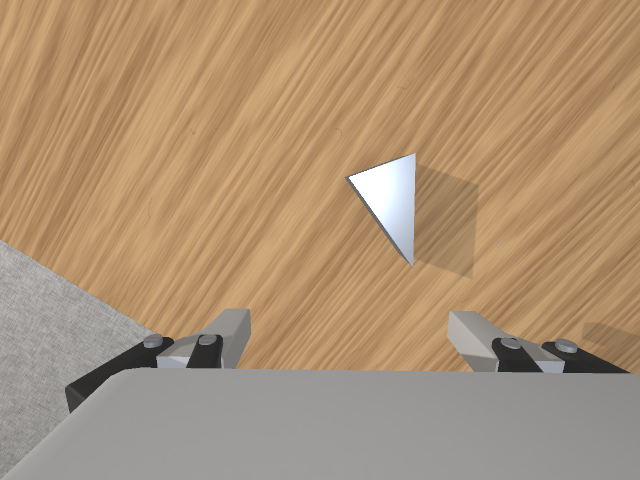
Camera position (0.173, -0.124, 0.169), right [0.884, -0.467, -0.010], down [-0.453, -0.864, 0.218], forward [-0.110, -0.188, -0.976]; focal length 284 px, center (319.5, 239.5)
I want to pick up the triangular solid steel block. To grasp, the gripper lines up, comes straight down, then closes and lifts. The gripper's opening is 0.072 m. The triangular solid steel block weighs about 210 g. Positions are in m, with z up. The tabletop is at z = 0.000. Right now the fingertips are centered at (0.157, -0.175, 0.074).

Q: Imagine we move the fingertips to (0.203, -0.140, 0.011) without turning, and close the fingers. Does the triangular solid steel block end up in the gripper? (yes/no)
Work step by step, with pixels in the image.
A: Open fingertips: (319, 176) and (452, 177)
Their height above the table: 0.011 m
Way in: clear.
The fingers overlap it by 0.018 m from their tips.
Width at the pads: 0.030 m
Once gripped, the pads press on it head-on.
Weight: about 210 g
Center of mass: (386, 198), 0.013 m horizontally from the middle of where it's gripped
The pads can hold that.
Answer: yes

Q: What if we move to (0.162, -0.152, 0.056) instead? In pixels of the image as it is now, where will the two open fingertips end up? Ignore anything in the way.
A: (243, 250) and (418, 252)

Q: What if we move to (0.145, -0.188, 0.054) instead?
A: (254, 333) and (414, 335)

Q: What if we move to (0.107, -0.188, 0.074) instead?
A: (159, 403) and (342, 405)

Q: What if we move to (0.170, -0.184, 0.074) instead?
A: (294, 327) and (491, 329)
